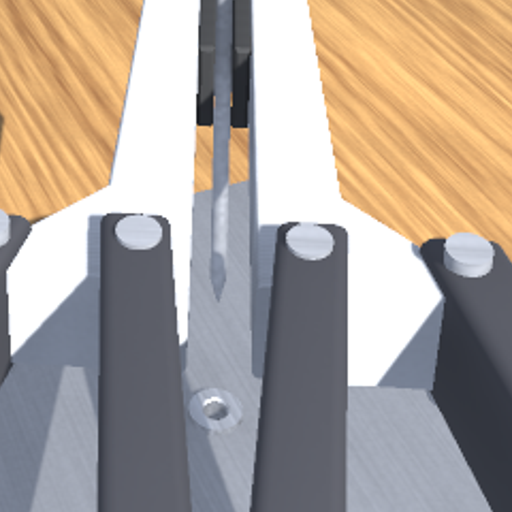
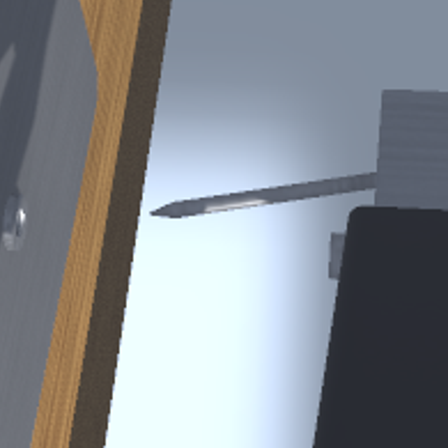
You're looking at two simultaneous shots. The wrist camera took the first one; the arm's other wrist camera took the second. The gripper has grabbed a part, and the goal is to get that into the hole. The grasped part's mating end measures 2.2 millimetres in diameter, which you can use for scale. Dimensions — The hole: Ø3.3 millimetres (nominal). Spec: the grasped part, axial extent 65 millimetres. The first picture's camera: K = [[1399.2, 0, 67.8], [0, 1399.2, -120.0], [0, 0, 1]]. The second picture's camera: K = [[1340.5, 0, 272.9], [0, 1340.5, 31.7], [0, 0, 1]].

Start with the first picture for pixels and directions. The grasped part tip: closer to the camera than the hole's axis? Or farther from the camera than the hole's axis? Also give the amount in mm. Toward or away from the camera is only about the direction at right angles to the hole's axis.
3.0 mm farther

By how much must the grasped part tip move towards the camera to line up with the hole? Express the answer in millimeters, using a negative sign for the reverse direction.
+3.0

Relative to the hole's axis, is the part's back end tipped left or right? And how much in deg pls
1° left

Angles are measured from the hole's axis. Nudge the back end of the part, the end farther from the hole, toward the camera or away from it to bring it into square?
Toward the camera

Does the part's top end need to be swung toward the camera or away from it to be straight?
The top end needs to be swung toward the camera.
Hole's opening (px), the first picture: [215, 408]
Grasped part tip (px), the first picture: [217, 301]
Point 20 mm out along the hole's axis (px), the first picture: [219, 298]
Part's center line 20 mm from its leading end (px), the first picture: [221, 159]
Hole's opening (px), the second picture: [19, 222]
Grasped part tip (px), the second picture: [149, 213]
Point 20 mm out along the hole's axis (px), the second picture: [169, 229]
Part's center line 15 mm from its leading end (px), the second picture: [259, 197]
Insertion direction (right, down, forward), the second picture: [-1.00, -0.03, 0.08]
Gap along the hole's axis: 16.8 mm
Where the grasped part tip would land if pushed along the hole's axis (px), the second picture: [25, 208]
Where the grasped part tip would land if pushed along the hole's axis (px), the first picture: [214, 392]

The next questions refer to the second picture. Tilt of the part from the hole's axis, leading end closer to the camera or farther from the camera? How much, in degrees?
15° closer
